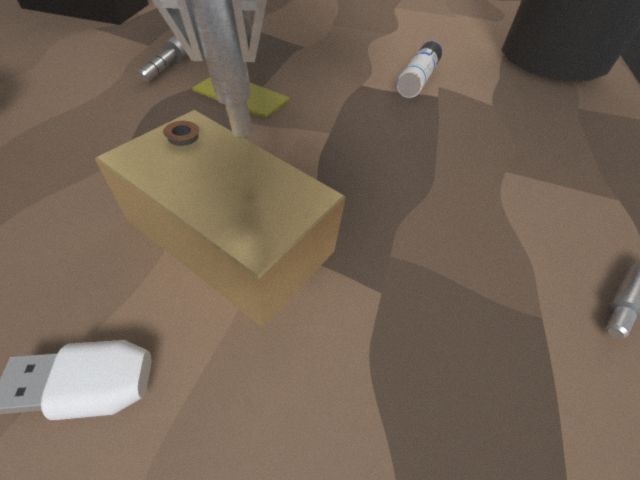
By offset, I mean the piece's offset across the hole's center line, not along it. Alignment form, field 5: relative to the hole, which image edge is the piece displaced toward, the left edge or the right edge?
Right edge
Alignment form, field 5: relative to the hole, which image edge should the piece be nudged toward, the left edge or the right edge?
Left edge
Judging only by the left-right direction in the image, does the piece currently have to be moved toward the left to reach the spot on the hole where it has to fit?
Yes
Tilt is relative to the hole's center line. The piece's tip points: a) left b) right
b
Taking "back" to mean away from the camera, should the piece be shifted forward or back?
back
